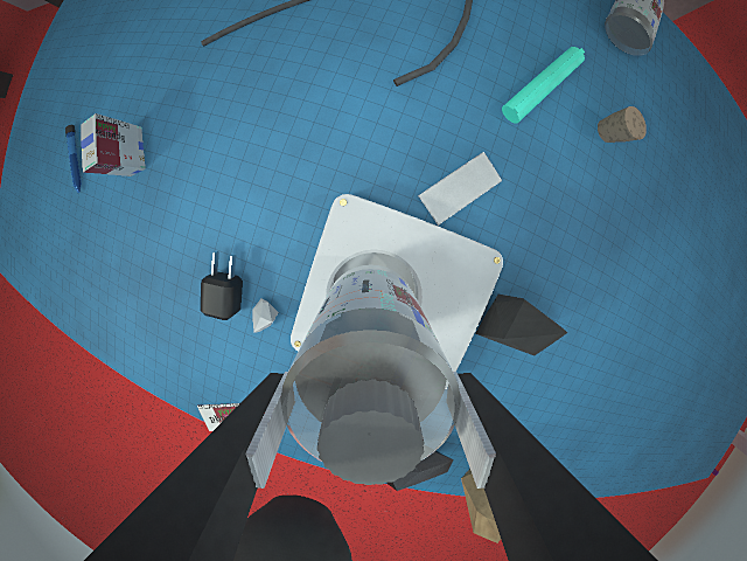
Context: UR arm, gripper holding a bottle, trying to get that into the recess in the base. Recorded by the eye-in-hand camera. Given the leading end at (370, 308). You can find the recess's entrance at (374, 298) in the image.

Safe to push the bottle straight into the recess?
Yes. It's lined up and straight, so push it straight in.
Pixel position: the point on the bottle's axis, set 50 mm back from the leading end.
(370, 350)
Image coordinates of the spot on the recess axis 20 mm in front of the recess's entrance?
(374, 308)
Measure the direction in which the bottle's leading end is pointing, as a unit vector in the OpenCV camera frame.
[0.00, -0.20, 0.98]
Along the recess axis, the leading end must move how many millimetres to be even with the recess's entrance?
21 mm
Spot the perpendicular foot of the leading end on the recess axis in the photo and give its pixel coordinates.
(374, 309)
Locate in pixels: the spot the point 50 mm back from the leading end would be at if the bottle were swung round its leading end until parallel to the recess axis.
(371, 350)
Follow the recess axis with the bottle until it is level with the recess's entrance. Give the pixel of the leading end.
(370, 297)
